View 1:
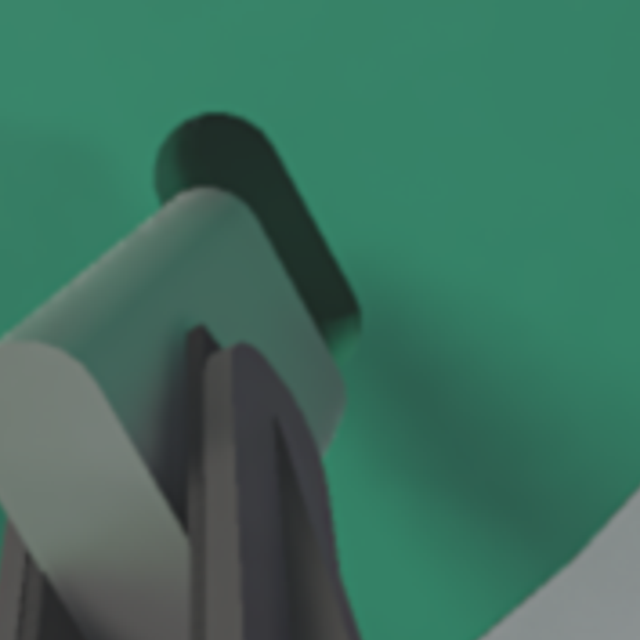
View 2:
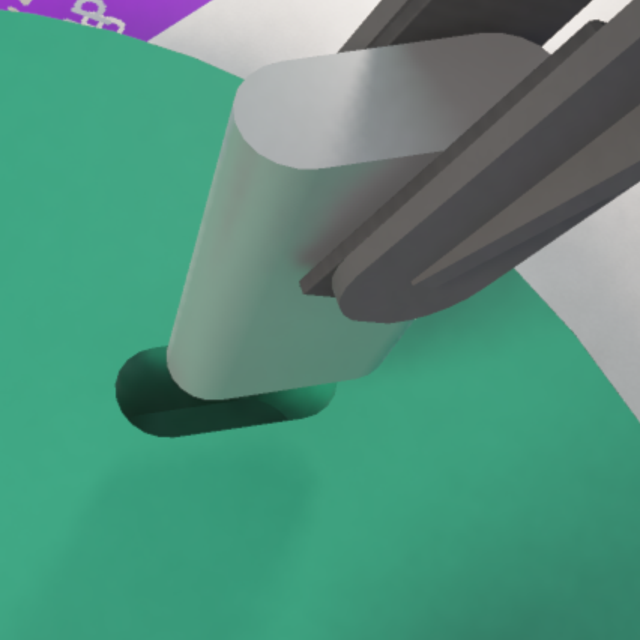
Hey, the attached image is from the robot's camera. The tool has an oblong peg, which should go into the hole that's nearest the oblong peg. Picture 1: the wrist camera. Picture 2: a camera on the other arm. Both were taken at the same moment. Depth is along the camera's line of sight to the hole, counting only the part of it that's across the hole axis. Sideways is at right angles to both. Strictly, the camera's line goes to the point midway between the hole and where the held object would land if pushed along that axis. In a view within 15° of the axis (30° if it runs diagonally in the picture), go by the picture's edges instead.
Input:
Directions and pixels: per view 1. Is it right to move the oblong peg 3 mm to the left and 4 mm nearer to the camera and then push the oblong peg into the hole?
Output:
No. Tilt the oblong peg's back end 3° to the right, pivoting on its leading end. Then make that move, and guide it straight in.
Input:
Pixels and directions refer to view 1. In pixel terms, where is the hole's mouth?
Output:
(258, 250)
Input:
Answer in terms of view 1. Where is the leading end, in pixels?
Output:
(250, 320)
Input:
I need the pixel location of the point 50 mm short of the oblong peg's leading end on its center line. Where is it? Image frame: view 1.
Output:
(115, 495)
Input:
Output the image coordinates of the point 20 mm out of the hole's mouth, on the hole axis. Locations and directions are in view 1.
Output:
(227, 296)
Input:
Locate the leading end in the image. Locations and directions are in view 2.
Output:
(276, 349)
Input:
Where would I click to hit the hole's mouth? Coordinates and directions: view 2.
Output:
(226, 382)
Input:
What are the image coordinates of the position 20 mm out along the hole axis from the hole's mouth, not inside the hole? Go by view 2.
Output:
(251, 318)
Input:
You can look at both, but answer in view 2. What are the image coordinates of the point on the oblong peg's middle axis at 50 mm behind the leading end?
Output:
(384, 135)
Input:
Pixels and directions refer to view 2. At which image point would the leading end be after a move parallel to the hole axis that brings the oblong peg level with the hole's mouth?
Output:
(258, 386)
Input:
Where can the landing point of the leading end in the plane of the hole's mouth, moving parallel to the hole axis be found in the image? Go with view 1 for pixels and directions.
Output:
(267, 290)
